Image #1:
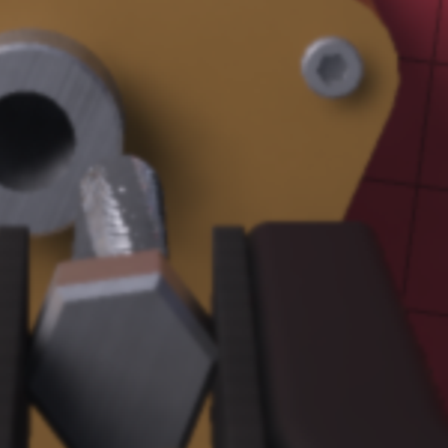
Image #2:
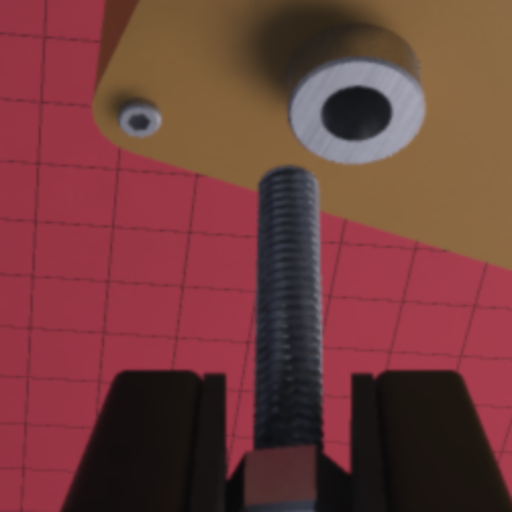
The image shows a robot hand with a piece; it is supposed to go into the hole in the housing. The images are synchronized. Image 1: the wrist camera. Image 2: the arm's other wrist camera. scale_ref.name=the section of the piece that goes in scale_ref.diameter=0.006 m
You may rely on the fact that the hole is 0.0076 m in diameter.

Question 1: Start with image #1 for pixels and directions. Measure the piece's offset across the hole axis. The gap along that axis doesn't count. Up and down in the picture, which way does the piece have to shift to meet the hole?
Up
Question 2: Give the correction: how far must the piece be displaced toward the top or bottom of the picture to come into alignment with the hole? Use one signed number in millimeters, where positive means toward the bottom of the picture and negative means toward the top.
-1.0 mm
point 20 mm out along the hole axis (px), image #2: (370, 250)
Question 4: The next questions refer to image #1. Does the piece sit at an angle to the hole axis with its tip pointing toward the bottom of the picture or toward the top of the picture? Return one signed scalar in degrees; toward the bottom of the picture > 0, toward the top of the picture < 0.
1
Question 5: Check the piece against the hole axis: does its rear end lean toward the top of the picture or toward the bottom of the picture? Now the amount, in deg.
1° up
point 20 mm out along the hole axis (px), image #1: (2, 211)
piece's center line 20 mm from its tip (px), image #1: (120, 272)
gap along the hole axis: 11.9 mm
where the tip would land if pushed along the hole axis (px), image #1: (125, 155)
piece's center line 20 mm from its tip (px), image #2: (288, 345)
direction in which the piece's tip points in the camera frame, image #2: [0.00, -0.57, 0.82]
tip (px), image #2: (288, 185)
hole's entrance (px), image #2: (356, 113)
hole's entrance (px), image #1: (24, 141)
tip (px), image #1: (120, 196)
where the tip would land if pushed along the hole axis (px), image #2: (285, 107)
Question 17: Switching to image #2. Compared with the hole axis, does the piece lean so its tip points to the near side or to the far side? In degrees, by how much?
1° to the near side
